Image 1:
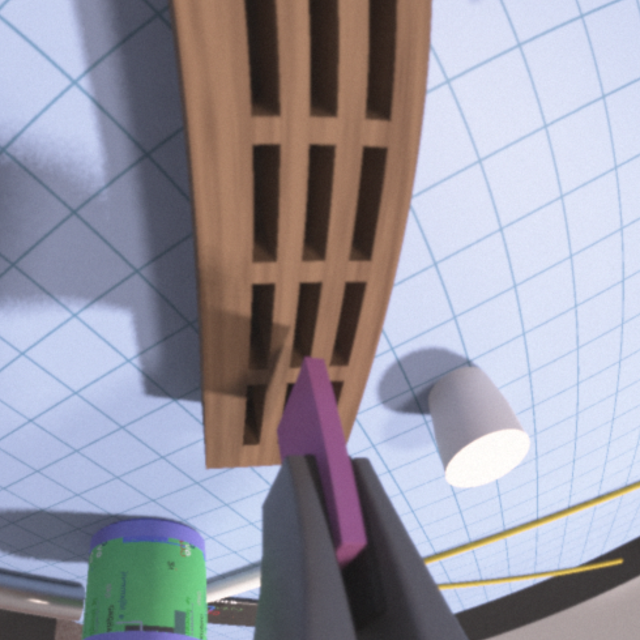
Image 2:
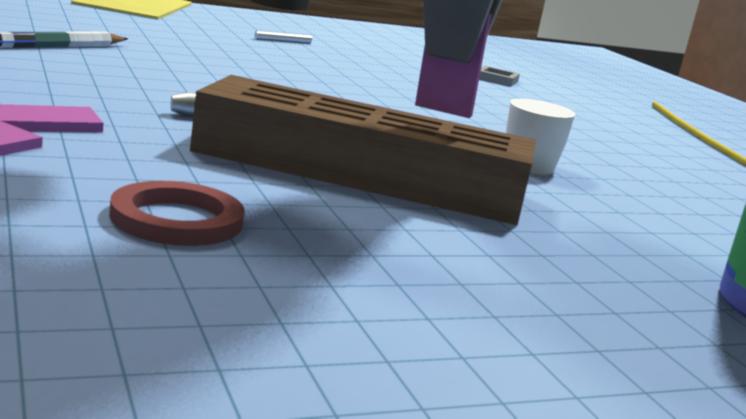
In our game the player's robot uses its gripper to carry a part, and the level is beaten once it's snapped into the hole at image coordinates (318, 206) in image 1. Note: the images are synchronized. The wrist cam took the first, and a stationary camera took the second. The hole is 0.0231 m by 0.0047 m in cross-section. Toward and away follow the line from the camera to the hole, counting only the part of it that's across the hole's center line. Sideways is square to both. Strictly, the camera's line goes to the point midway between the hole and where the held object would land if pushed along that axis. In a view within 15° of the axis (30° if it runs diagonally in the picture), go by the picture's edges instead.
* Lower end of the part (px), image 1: (298, 396)
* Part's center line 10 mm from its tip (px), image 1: (306, 433)
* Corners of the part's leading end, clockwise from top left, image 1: (304, 356), (323, 358), (293, 430), (276, 429)
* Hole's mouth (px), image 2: (342, 108)
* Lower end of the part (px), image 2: (443, 111)
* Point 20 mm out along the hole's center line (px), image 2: (350, 59)
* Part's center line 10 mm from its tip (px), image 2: (447, 86)
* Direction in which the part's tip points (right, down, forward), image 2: [-0.14, 0.93, 0.35]
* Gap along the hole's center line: 8 mm
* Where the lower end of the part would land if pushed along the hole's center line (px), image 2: (439, 130)
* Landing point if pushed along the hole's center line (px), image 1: (292, 369)
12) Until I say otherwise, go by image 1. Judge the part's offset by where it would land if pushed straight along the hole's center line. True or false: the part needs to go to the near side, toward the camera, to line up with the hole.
True
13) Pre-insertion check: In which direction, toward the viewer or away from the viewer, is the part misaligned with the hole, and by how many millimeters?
Away from the viewer, 36 mm
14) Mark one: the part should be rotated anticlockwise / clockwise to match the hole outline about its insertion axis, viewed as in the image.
anticlockwise
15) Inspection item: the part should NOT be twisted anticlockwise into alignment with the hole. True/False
False
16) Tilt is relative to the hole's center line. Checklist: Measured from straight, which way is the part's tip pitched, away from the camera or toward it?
The tip is pitched 2° away from the camera.
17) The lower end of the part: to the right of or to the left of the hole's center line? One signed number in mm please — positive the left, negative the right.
16
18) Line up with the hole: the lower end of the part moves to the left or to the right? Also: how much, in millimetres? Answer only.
16 mm right
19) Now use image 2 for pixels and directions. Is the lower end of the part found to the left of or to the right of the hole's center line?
Right
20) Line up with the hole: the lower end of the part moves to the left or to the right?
Left
